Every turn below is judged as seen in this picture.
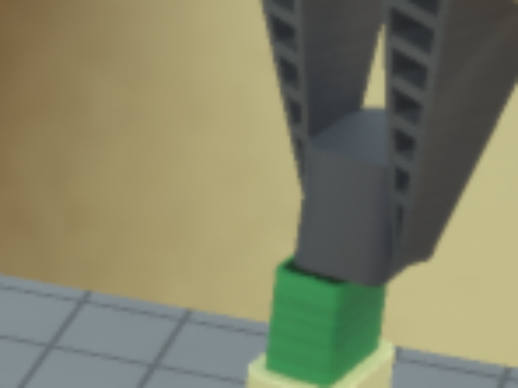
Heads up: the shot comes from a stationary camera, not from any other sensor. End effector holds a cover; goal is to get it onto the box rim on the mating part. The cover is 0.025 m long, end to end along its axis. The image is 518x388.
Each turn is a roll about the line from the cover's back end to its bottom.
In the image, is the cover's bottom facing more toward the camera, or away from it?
Away

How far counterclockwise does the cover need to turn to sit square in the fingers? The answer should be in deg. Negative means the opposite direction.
-29

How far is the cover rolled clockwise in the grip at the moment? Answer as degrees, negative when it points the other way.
-29
